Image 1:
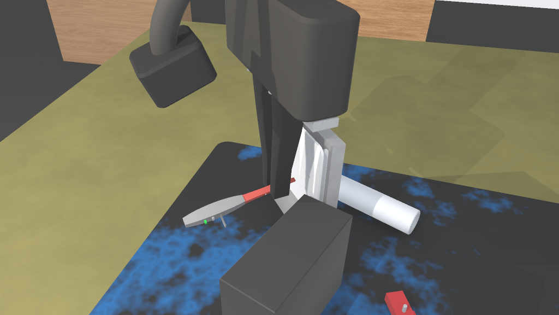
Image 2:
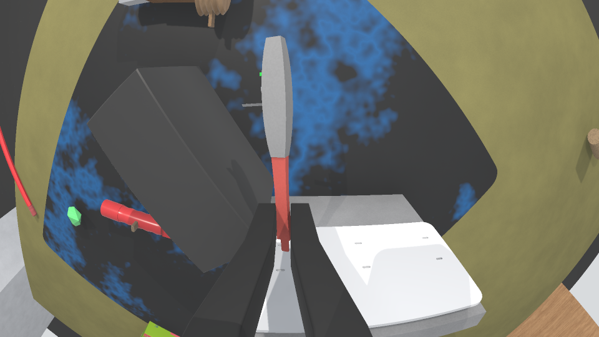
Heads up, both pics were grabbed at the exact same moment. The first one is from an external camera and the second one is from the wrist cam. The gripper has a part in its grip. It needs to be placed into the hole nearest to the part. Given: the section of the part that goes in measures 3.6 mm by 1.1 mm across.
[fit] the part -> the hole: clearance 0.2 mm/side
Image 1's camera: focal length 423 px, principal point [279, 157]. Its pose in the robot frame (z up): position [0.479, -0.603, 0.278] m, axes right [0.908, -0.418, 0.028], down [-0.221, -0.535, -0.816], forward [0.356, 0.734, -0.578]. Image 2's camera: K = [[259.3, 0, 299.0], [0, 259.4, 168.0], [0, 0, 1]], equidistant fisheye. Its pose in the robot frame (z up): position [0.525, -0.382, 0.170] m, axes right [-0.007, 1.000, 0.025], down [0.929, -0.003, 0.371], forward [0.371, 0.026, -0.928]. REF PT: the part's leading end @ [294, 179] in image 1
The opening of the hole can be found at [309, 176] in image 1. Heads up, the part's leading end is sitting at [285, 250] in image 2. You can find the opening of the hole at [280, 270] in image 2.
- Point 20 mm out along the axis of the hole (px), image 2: [278, 235]

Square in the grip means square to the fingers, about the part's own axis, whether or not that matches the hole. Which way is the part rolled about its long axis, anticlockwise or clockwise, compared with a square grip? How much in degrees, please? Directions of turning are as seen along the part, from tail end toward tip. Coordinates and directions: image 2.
Unclear from this view: probably between 52.0° clockwise and 8.0° clockwise. A closer look or another angle would help.
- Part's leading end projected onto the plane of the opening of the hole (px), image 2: [286, 268]

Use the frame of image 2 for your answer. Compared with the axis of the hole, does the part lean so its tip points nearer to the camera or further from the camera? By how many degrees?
Nearer, 6.6°

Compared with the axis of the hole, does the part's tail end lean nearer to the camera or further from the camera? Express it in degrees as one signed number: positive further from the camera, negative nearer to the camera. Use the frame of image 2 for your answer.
6.6

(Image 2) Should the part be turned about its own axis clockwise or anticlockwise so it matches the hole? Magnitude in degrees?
Hard to tell from this view: somewhere between 14.0° clockwise and 30.0° anticlockwise. I'd look again from closer, or from another side.

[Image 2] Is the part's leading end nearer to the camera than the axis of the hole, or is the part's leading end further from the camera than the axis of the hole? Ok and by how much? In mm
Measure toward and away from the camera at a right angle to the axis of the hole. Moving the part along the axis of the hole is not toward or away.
Further, 0.9 mm
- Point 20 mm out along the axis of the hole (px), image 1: [285, 183]

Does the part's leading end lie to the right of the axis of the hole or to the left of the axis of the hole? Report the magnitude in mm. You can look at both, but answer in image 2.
Right, 2.5 mm
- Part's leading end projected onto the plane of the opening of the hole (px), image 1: [307, 175]

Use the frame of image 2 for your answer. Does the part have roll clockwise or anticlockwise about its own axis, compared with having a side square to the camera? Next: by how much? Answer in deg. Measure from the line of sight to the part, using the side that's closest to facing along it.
Unclear from this view: somewhere between 29.0° clockwise and 14.0° anticlockwise. A closer look or another angle would help.
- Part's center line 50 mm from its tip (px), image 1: [232, 203]

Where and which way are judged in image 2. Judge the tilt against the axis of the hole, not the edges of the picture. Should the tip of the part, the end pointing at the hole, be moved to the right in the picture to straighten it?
No
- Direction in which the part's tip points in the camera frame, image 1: [0.89, -0.33, 0.31]
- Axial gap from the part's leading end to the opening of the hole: 10.8 mm
